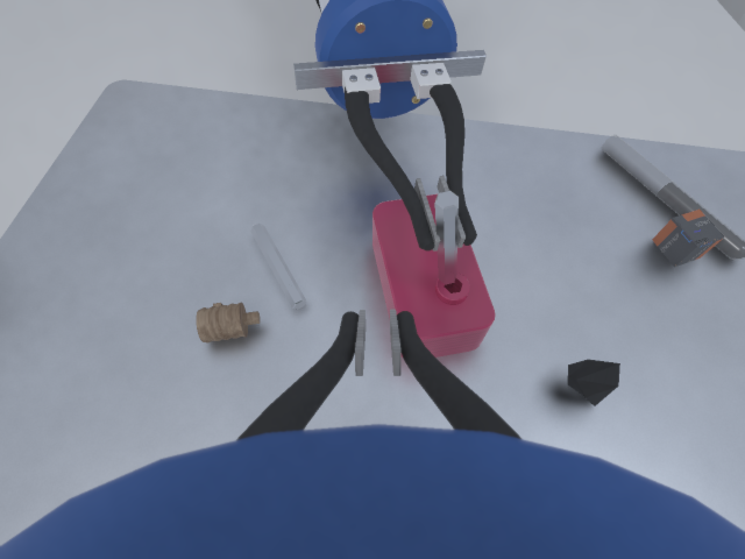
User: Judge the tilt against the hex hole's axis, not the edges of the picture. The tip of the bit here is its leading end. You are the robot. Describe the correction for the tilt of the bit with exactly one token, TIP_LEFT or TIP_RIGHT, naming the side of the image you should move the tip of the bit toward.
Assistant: TIP_LEFT

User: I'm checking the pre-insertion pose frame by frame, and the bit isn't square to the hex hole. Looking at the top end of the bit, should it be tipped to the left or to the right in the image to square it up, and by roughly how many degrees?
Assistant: To the right, about 8°

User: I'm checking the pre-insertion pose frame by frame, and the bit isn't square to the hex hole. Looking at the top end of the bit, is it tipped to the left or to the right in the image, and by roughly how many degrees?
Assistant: To the left, about 8°

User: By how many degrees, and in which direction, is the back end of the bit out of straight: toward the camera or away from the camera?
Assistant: 5°, toward the camera

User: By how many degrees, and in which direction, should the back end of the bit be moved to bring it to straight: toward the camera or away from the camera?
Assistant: 5°, away from the camera

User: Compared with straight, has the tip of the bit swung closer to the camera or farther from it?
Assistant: farther

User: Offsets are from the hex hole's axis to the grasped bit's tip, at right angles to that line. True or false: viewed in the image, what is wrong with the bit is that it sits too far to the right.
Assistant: False

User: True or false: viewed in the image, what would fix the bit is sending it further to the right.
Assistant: True

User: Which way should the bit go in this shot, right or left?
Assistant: It should go right.
